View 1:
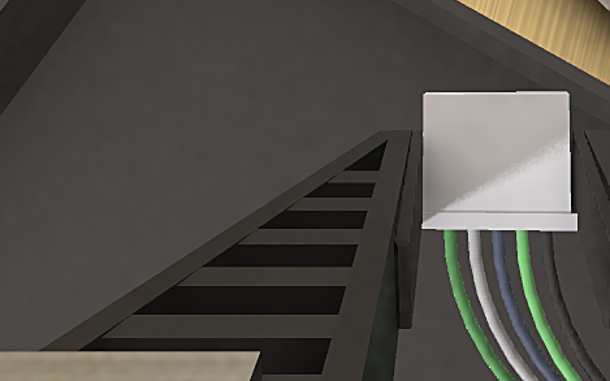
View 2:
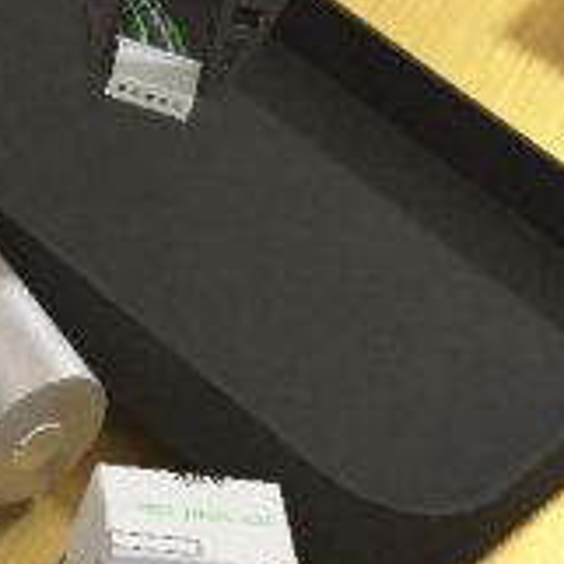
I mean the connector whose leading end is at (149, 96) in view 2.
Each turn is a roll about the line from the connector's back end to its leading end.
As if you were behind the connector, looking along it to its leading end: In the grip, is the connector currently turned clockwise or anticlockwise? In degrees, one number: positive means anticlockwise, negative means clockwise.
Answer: 6.0
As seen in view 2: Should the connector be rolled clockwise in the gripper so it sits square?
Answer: no
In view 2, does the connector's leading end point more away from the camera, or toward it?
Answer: toward
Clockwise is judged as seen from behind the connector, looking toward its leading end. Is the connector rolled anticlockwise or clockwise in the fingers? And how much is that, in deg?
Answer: anticlockwise, 6.0°
